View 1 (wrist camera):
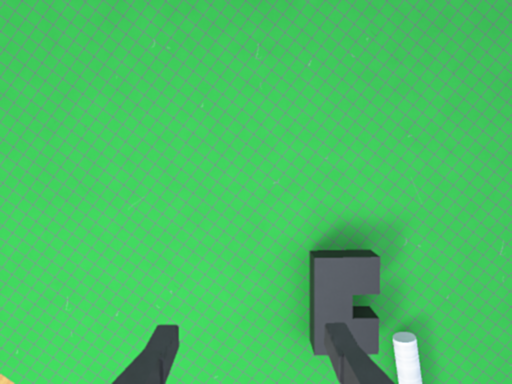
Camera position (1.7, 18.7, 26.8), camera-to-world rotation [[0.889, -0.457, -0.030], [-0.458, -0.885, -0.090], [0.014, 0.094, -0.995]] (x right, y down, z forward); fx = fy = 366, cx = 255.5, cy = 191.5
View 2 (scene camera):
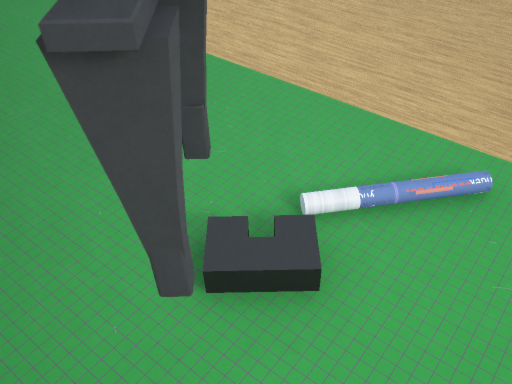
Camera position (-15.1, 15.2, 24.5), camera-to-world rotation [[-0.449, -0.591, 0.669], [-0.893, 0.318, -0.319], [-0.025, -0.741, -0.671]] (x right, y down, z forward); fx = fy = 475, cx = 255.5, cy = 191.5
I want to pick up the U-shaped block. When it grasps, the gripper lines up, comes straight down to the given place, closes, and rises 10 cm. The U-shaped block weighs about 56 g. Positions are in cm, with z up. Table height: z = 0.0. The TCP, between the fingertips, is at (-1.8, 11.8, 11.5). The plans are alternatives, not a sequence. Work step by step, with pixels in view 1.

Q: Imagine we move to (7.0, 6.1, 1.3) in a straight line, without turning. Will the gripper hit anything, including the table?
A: Path of the gripper's tip: (251, 335) to (397, 280)
Height above the table: 11.5 cm to 1.3 cm
After 13.6 cm, a finger hits the U-shaped block at (344, 276).
Answer: Yes

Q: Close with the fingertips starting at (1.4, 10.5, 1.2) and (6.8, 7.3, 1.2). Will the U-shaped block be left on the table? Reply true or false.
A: Open fingertips: (300, 262) and (387, 266)
Their height above the table: 1.2 cm
Way in: clear.
The fingers overlap it by 1.0 cm from their tips.
Width at the pads: 4.5 cm
Once gripped, the pads press on it about 5° from head-on.
Weight: about 56 g
Center of mass: (341, 301), 2.7 cm horizontally from the middle of where it's gripped
The pads can hold that.
Answer: false

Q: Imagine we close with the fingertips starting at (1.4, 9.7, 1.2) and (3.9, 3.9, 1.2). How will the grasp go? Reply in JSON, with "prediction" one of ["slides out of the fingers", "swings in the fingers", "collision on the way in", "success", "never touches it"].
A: Open fingertips: (305, 271) and (371, 324)
Their height above the table: 1.2 cm
Way in: a finger hits the U-shaped block at (372, 337).
Answer: {"prediction": "collision on the way in"}
